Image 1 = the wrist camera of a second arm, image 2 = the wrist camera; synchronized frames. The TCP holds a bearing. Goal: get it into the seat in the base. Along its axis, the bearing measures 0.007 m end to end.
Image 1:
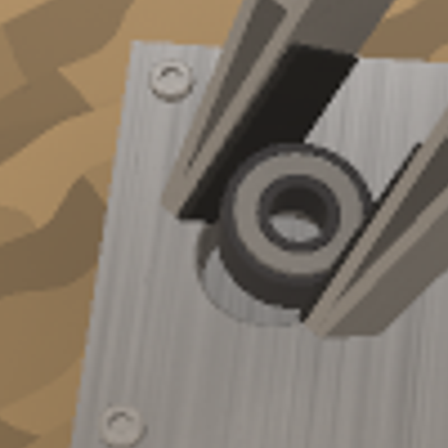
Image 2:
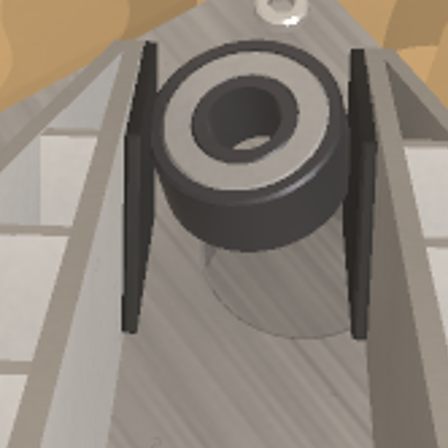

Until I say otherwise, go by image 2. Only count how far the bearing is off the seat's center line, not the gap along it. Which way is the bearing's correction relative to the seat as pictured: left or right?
Right
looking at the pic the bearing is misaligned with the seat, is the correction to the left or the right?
to the right
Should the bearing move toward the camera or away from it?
toward
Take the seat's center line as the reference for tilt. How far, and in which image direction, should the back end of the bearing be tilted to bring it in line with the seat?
10° to the right
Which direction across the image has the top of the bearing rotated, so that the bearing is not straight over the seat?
Left
